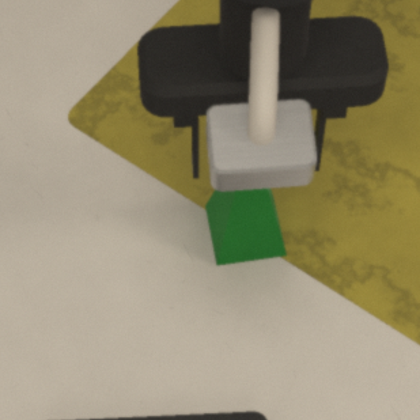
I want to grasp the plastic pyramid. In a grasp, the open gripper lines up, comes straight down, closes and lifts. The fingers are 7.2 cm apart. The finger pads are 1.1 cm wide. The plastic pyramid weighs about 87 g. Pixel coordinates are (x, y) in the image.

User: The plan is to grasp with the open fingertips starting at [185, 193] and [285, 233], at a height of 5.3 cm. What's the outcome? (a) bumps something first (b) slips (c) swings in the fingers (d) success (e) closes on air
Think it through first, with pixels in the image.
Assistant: Way in: clear.
The fingers overlap it by 1.3 cm from their tips.
They meet a corner or a slope.
That's too steep for friction to hold.
Answer: b
